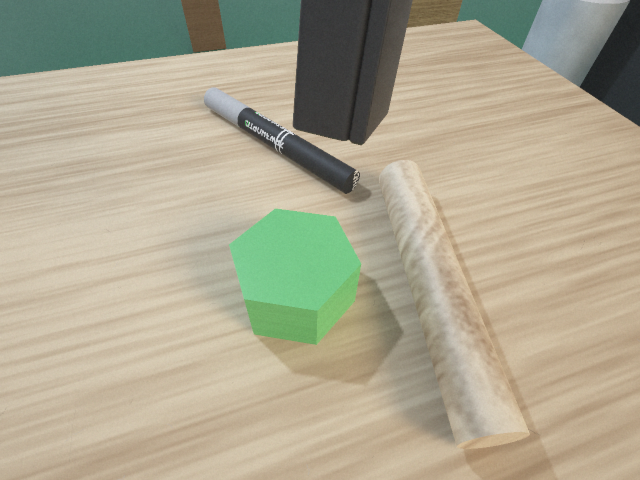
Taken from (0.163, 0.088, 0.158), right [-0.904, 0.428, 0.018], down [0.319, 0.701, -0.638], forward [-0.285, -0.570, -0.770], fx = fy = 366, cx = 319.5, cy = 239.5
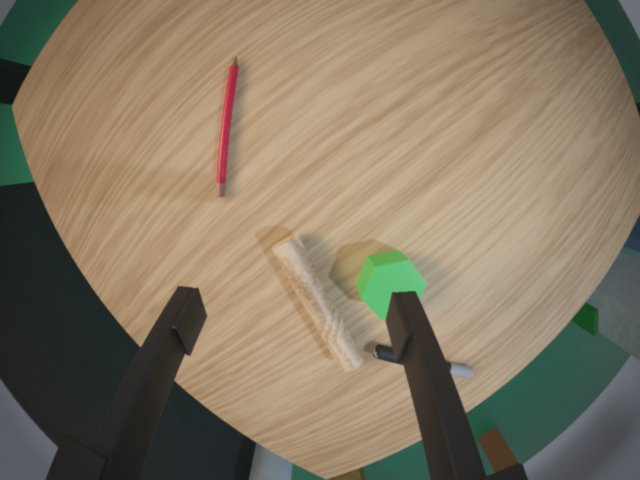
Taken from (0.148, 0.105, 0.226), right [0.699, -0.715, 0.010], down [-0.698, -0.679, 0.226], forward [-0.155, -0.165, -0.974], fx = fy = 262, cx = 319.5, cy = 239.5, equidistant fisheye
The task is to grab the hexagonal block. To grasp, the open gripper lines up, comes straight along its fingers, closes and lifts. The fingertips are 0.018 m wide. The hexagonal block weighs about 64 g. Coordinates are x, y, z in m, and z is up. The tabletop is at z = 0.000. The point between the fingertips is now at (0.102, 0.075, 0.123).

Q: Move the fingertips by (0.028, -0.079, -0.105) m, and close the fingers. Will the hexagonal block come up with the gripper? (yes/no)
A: yes
